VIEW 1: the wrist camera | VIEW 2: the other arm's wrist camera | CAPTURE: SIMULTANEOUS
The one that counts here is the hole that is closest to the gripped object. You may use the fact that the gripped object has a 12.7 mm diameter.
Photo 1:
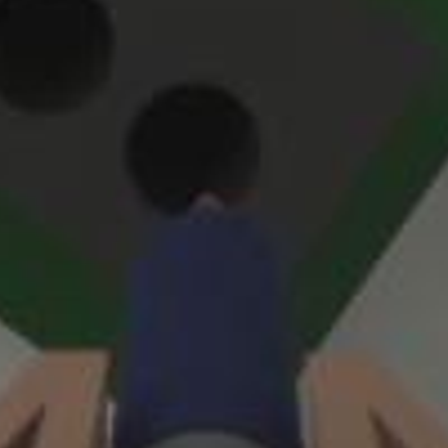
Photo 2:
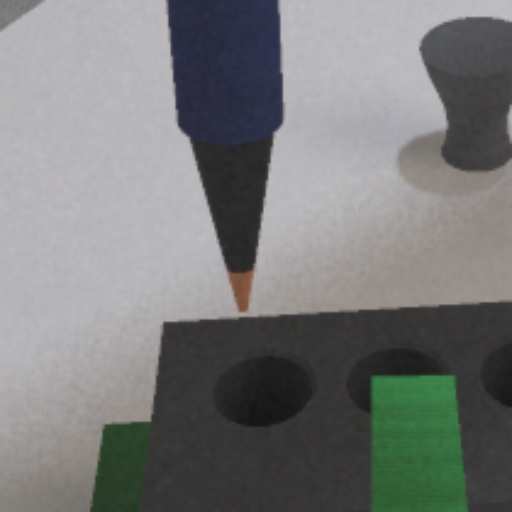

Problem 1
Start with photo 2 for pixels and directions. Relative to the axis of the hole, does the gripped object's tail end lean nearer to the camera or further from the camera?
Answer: Further
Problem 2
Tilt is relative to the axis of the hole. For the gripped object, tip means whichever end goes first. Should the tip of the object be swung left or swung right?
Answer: It should be swung right.
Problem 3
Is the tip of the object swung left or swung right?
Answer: It's swung left.
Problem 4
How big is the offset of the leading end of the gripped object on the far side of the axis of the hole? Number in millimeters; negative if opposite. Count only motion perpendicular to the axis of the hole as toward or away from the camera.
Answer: 2.0
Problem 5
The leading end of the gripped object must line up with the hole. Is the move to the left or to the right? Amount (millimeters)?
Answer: Right, 1.0 mm
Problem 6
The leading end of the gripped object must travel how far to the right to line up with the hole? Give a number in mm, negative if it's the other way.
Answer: 1.0
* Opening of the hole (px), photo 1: [195, 153]
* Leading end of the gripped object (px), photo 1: [208, 201]
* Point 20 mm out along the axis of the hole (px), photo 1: [217, 192]
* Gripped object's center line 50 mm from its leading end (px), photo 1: [207, 377]
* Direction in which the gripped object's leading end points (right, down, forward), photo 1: [0.02, 0.00, 1.00]
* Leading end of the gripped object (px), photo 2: [243, 309]
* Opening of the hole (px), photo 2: [262, 386]
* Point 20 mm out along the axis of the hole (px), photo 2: [245, 275]
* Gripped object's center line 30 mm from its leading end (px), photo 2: [229, 104]
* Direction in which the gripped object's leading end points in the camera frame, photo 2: [0.00, 0.82, 0.57]
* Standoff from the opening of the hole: 12.6 mm
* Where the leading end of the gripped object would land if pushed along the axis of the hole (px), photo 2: [253, 377]
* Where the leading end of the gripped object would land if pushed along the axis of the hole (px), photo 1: [194, 176]
